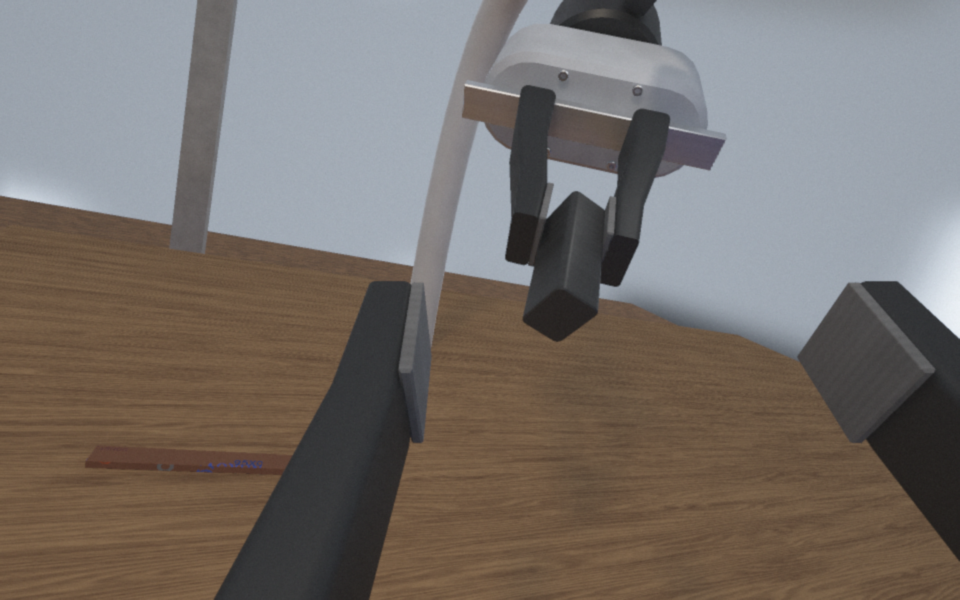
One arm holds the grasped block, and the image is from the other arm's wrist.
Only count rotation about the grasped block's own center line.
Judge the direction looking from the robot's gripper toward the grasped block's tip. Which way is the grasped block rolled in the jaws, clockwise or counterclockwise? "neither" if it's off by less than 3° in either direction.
Counterclockwise
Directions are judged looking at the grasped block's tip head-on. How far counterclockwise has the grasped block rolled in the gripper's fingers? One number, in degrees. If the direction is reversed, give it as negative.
-25.4
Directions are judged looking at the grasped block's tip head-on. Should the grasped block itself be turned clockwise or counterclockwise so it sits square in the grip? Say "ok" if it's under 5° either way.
Counterclockwise
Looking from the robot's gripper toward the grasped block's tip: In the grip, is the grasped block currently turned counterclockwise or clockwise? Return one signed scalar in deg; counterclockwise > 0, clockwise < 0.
25.4
